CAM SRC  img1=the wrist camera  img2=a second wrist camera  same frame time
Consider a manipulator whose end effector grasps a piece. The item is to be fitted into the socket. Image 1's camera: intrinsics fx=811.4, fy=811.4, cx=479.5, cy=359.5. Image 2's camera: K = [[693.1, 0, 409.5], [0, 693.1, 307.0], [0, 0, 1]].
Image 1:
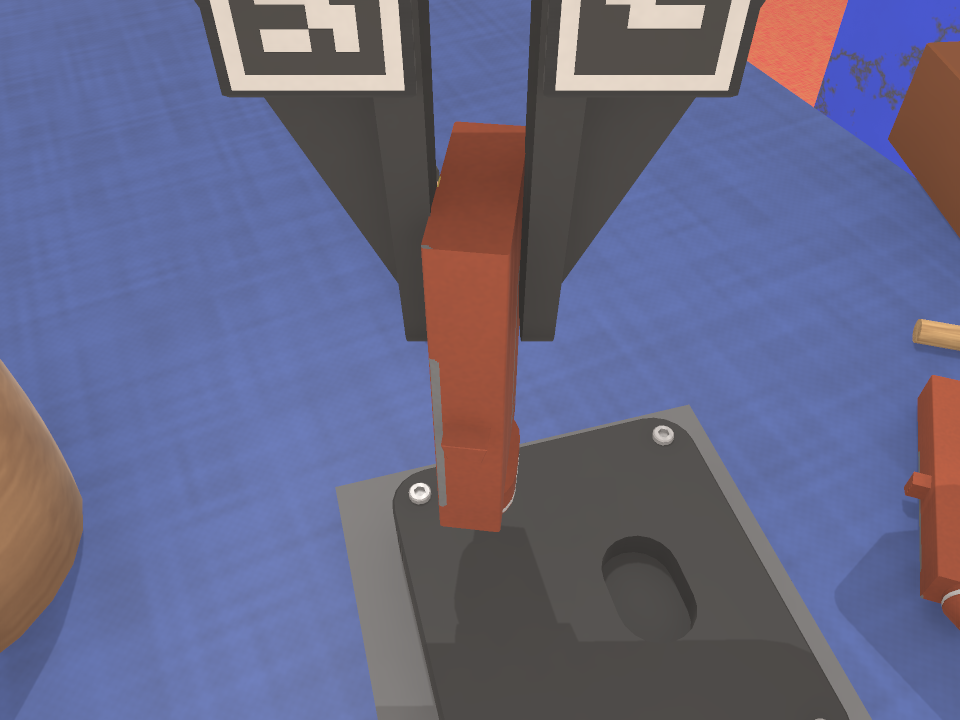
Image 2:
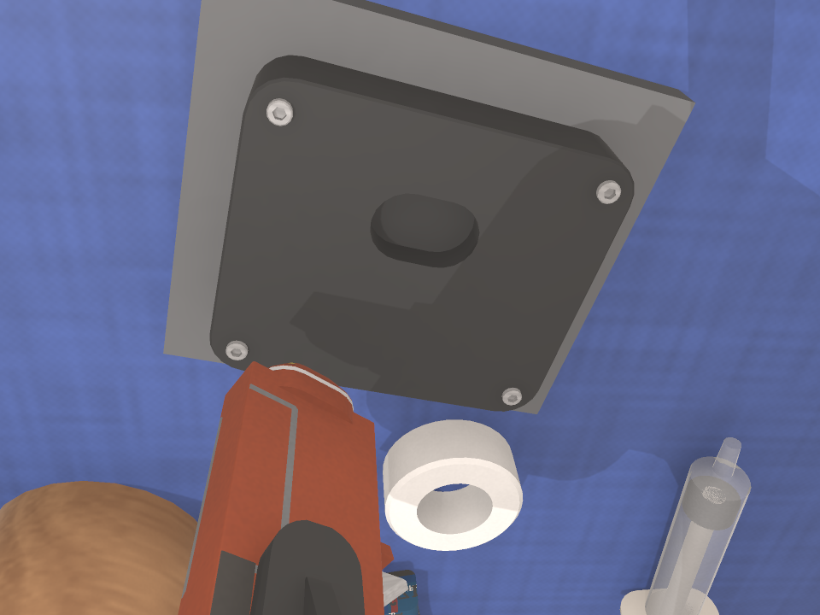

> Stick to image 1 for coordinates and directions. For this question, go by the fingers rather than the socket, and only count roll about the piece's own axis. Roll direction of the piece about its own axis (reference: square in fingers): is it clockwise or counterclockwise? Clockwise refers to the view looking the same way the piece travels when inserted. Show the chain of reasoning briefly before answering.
Across its leading end, its midline runs from (454, 481) to (504, 487)
Square in the fingers, that would run from (454, 484) to (505, 484)
So it's rolled about 7° clockwise
So: Clockwise
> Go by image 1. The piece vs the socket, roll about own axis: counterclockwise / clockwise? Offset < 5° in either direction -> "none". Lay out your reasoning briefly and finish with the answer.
Across its leading end, its midline runs from (454, 481) to (504, 487)
Matched to the socket, that would run from (455, 490) to (504, 478)
So it's rolled about 22° clockwise
So: Clockwise
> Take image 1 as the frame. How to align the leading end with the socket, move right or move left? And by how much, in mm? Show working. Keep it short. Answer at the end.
Leading end at (479, 484), socket at (648, 587)
Gap along the axis ≈ 17.6 mm
Pushed straight in, it lands at (481, 540)
Its miss has a component of 171.6 px left
Scale that way ≈ 5.9 px/mm
Offset = 171.6 / 5.9 = 29.1 mm
So: Right, 29.1 mm
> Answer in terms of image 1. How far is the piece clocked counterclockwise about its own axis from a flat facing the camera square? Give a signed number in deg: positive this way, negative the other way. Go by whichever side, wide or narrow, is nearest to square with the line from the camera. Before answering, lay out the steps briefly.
Across its leading end, its midline runs from (454, 481) to (504, 487)
Square to the camera, that would run from (454, 484) to (505, 484)
So it's rolled about 7° clockwise
So: -7
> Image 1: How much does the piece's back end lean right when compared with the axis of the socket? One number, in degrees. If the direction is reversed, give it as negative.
+1
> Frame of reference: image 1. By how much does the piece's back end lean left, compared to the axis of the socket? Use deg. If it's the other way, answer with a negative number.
-1
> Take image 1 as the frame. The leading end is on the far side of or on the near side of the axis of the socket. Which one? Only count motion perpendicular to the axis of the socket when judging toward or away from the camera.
Far side
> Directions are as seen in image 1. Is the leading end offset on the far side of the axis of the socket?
Yes
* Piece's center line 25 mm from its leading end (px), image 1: (479, 381)
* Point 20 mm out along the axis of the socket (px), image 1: (667, 524)
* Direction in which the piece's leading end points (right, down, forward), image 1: [0.00, 0.68, 0.74]
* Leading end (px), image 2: (303, 387)
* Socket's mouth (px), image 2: (425, 232)
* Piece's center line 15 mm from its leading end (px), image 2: (298, 451)
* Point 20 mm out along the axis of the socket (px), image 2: (437, 294)
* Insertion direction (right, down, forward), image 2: [-0.08, -0.56, 0.82]
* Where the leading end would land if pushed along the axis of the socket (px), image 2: (308, 326)
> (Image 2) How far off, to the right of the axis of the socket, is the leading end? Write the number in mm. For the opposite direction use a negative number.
-22.0
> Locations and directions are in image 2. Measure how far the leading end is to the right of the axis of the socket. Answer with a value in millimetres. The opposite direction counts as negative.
-22.0
